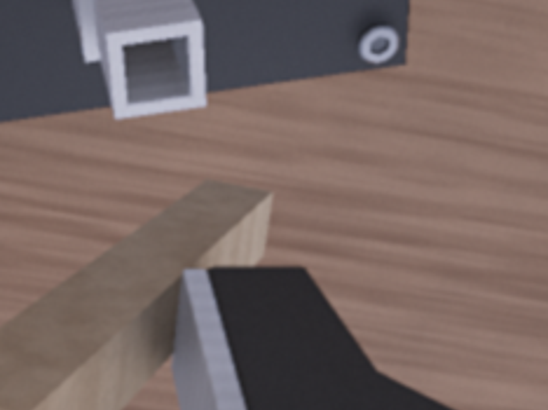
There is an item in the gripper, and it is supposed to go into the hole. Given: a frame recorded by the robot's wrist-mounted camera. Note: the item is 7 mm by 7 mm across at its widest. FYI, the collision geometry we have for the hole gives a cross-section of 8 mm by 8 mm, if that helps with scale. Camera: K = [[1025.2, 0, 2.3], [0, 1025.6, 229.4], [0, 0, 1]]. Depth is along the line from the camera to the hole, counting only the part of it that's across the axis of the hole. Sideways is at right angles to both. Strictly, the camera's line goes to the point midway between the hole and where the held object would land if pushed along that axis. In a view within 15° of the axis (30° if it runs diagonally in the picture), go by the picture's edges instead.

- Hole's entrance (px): (157, 70)
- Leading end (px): (235, 217)
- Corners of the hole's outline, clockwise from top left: (121, 45), (188, 35), (191, 95), (127, 104)
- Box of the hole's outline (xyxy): [121, 35, 191, 104]
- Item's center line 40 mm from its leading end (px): (80, 353)
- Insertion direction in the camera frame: [-0.02, -0.54, 0.84]
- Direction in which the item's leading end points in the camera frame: [0.47, -0.26, 0.84]
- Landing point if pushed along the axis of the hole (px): (194, 113)

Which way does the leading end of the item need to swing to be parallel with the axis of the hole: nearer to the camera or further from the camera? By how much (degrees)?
Nearer, 26 deg

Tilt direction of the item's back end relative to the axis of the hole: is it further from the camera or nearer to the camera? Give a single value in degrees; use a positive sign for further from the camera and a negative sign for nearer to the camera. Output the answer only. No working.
-26

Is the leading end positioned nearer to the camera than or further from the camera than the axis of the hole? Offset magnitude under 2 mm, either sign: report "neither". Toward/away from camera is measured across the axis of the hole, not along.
Further

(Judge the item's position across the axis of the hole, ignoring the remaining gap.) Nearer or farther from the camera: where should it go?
nearer

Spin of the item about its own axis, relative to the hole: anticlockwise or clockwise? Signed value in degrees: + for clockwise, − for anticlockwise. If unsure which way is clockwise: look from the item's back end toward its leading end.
9

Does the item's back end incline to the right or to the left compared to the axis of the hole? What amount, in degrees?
Left, 21 deg

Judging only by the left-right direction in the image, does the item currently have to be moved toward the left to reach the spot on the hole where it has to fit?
Yes

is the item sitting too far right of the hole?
yes
